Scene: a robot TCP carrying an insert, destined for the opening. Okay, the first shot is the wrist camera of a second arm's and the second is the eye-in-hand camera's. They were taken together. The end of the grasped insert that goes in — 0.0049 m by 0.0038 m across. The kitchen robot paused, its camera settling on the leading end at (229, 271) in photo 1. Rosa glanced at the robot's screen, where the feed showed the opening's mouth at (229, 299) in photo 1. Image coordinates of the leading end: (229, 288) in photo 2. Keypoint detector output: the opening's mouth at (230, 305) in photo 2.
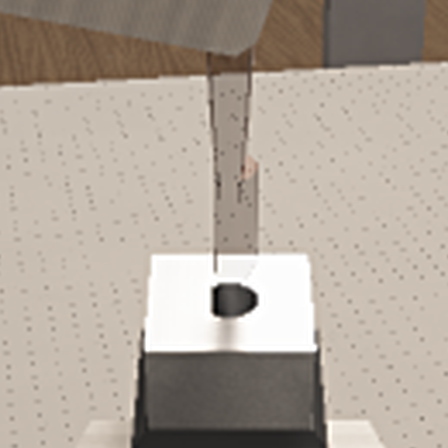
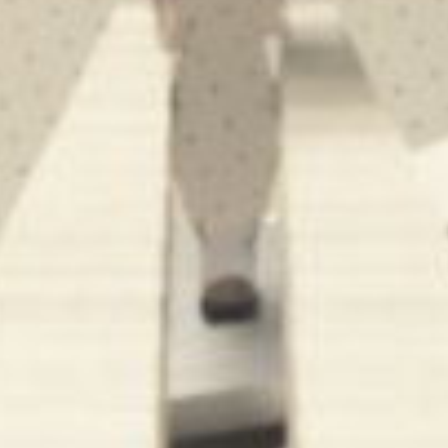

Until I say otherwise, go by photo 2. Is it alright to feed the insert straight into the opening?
Yes. It's lined up and straight, so slide it straight in.
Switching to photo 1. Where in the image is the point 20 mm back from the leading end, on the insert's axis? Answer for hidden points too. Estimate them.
(229, 67)
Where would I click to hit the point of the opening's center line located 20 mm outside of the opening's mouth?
(229, 101)
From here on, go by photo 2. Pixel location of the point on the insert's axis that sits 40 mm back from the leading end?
(221, 22)
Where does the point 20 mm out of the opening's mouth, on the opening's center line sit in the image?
(226, 190)
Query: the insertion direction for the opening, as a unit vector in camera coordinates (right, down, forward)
[0.02, 0.67, 0.74]
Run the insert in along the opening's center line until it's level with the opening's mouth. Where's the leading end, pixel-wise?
(230, 305)
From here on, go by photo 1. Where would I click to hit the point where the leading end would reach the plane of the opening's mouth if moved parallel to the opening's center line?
(229, 299)
